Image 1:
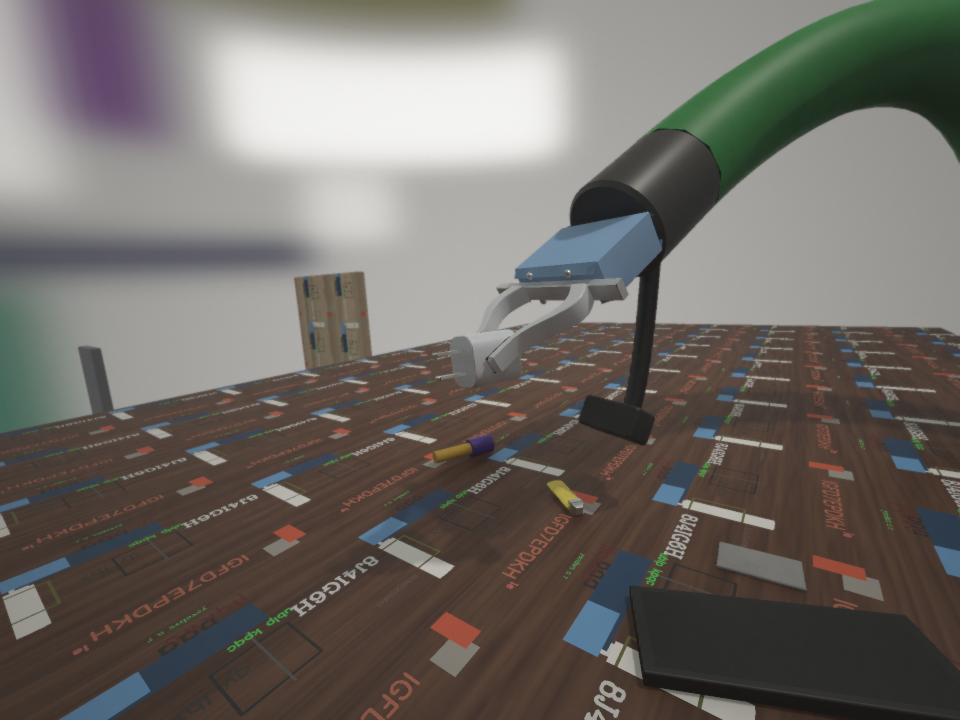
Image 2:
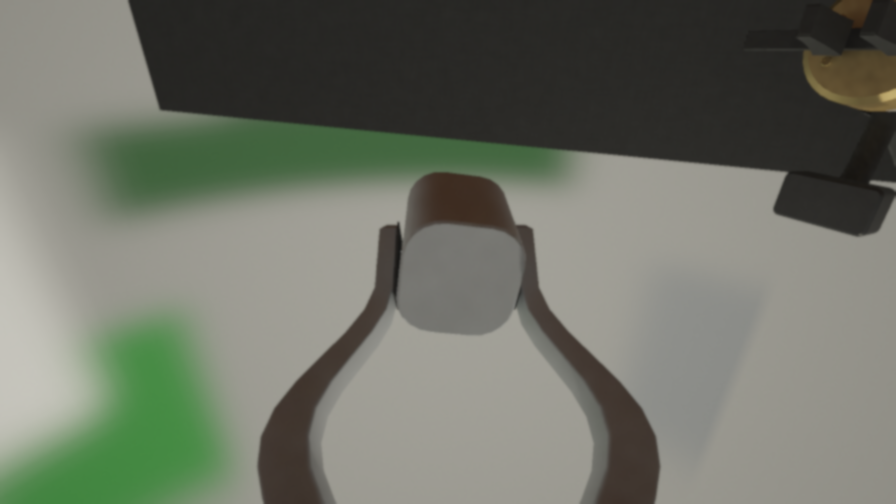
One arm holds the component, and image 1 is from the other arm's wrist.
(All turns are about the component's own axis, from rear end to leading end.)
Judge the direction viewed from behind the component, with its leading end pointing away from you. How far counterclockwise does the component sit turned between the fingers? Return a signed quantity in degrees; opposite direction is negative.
-8
